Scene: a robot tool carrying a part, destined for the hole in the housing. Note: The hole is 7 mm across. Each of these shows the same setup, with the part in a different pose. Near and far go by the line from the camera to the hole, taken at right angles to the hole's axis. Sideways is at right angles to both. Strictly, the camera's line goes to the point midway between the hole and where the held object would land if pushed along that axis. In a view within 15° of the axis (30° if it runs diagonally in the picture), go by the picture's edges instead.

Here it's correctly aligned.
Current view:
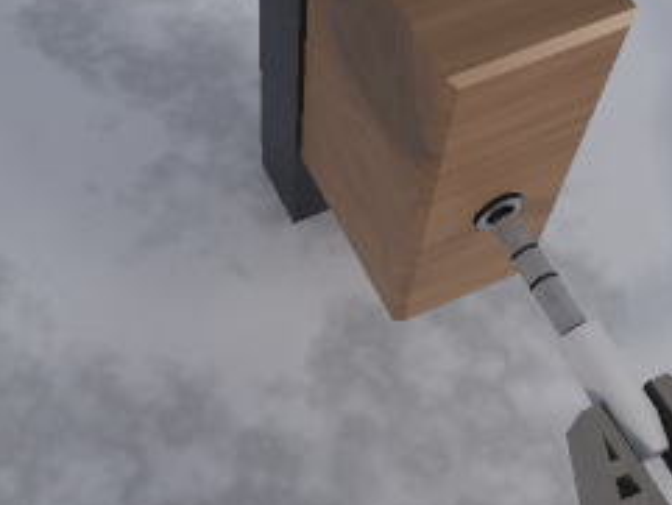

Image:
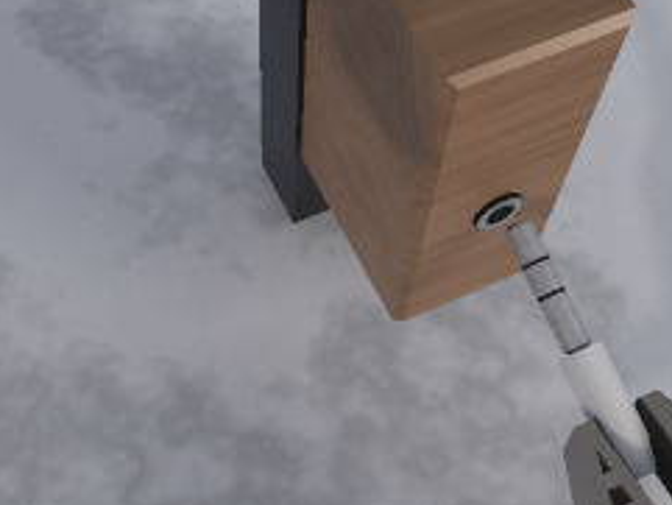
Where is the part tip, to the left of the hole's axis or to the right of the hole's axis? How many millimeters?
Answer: 1.7 mm right
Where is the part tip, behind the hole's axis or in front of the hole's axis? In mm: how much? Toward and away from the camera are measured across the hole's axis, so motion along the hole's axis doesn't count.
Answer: 0.9 mm behind
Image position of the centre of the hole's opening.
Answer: (500, 214)
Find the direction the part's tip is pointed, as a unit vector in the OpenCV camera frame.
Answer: [-0.39, -0.89, 0.22]

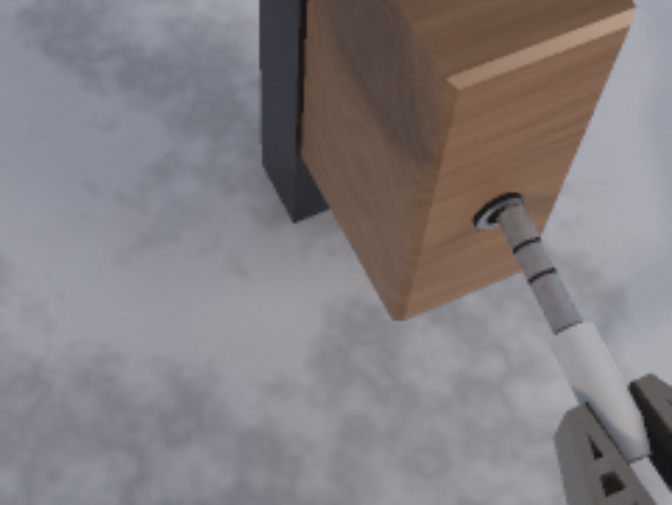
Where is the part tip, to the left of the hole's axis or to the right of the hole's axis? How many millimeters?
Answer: 2.0 mm right
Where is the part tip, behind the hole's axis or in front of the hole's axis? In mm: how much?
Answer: 0.6 mm in front
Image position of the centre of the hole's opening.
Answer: (500, 214)
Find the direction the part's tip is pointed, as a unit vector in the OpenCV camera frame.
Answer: [-0.34, -0.85, 0.41]

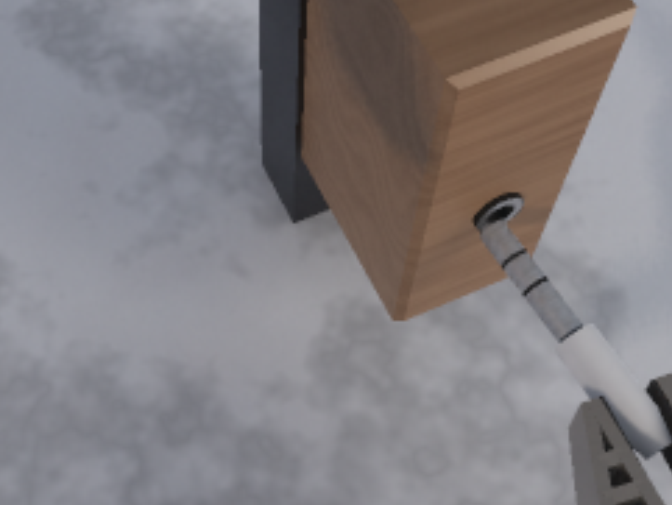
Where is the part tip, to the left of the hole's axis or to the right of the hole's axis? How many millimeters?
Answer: 3.4 mm left
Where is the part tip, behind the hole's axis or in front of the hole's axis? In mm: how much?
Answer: 0.7 mm behind
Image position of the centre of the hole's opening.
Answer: (500, 214)
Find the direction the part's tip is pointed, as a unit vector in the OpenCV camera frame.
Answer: [-0.52, -0.78, 0.36]
